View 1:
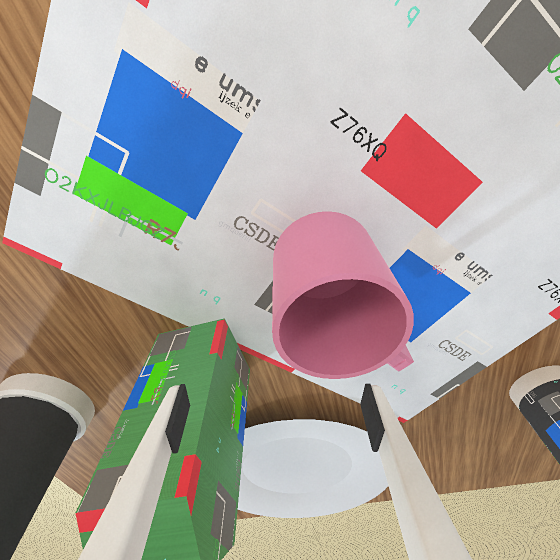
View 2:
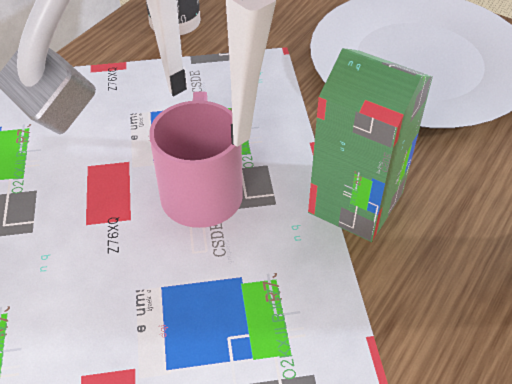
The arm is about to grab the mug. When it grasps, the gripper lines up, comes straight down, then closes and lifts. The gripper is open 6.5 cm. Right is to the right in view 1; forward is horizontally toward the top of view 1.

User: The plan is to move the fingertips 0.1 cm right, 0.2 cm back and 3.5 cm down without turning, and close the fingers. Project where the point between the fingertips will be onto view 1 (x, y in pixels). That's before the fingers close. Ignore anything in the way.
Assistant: (277, 333)

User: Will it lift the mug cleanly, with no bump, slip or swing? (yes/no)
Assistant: no

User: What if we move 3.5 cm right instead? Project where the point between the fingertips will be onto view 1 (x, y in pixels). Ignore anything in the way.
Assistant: (370, 393)

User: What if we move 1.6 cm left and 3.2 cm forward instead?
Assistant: (223, 330)

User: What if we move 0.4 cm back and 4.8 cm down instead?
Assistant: (275, 319)

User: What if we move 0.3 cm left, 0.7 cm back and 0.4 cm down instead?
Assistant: (269, 396)

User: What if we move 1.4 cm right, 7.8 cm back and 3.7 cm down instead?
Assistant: (299, 423)

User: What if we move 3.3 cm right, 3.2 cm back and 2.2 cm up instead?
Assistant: (364, 499)

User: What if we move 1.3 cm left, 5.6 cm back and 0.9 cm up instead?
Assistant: (247, 491)

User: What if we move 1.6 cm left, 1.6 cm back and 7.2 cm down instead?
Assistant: (249, 308)
